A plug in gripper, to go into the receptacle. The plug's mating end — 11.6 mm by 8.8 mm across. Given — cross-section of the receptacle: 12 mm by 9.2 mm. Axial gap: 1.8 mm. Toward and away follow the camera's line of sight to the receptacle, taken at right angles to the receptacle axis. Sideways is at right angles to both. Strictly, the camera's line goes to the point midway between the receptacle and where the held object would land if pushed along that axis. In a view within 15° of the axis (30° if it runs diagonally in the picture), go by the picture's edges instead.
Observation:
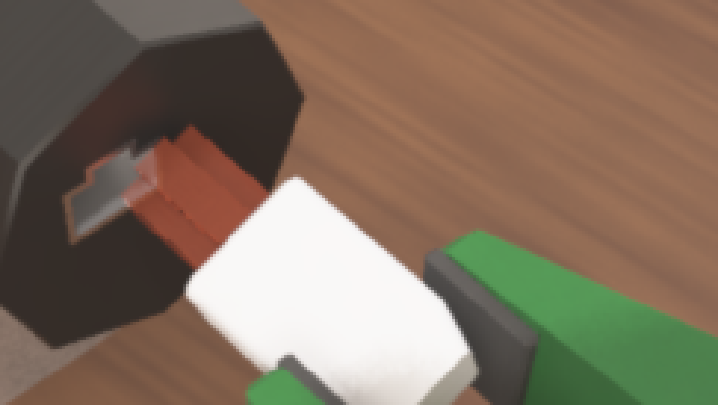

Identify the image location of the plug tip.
(162, 171)
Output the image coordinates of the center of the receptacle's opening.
(114, 191)
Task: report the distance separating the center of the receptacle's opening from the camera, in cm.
20.5 cm
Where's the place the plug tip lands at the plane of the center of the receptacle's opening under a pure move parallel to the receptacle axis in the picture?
(152, 162)
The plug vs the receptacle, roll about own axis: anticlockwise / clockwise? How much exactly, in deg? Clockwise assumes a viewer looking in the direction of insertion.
Anticlockwise, 21 degrees
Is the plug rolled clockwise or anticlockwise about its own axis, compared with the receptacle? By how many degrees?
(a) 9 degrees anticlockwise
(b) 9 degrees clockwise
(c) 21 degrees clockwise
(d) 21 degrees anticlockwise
d
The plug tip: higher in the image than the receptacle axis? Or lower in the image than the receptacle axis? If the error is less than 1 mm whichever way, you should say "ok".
Higher
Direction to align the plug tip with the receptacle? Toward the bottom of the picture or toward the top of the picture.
Down
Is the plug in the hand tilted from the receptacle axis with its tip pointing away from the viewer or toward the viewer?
Toward
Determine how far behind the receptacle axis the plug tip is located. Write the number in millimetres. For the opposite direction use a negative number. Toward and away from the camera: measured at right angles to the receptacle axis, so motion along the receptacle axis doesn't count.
2
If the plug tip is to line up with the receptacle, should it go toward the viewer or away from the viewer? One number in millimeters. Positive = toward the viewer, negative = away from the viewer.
2
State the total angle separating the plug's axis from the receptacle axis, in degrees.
4 degrees
